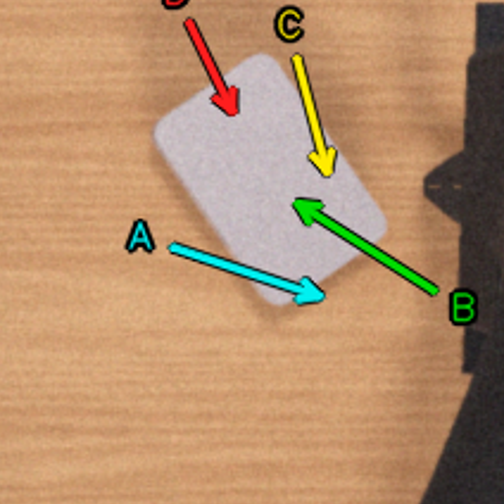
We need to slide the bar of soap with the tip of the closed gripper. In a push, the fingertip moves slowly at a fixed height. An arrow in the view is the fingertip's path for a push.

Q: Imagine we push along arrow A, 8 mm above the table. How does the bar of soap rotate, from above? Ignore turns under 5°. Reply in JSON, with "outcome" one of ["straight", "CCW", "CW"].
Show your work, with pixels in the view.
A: The push goes from [173, 247] to [319, 296].
In the view, it goes mostly right.
The center of mass is at [266, 179].
The push's line passes below the center of mass.
Pushing right, below the center of mass, turns it counterclockwise.
Answer: {"outcome": "CCW"}
